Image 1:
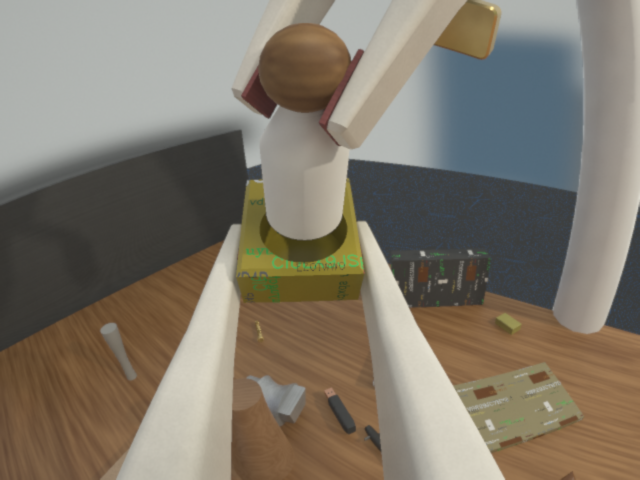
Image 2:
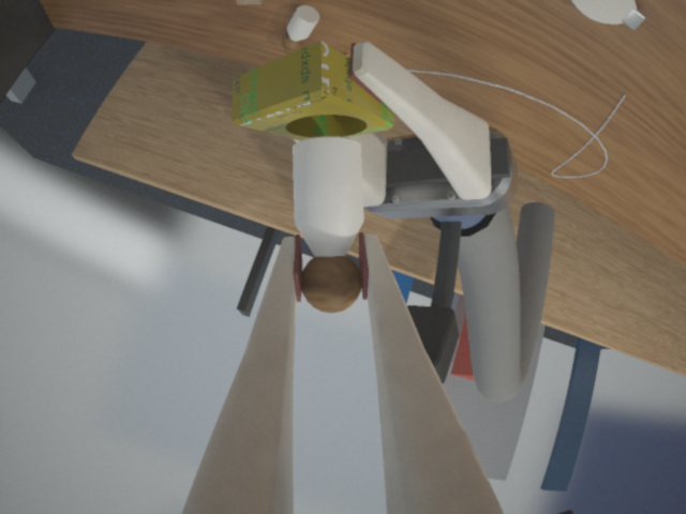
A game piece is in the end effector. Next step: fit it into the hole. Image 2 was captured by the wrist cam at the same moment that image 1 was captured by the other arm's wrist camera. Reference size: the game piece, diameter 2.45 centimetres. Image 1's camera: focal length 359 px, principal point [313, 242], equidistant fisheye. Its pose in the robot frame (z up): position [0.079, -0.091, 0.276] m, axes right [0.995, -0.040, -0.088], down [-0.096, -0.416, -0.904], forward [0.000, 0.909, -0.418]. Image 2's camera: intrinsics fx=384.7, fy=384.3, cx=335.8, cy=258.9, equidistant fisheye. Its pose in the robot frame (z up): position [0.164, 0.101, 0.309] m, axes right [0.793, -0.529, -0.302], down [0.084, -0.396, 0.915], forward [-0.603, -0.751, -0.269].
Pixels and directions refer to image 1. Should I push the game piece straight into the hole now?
Yes. It's lined up and straight, so push it straight in.
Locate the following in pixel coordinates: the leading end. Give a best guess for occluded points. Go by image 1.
[304, 211]
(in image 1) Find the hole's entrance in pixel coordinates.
[303, 226]
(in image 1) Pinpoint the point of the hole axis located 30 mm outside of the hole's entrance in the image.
[302, 155]
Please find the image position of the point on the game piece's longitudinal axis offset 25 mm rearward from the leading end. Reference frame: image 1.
[304, 149]
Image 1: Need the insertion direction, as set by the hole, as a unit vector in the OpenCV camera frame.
[-0.02, 0.63, 0.78]
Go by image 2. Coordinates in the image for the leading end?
[326, 145]
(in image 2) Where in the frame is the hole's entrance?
[326, 127]
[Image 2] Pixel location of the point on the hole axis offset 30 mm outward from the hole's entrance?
[328, 208]
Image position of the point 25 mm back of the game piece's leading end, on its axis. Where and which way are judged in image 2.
[329, 213]
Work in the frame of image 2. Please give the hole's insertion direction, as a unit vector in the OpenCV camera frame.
[-0.03, -1.00, -0.05]
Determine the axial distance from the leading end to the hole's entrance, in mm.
6.9
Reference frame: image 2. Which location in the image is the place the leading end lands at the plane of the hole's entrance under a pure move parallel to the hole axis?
[326, 126]
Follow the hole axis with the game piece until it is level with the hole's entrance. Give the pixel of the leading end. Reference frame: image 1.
[304, 225]
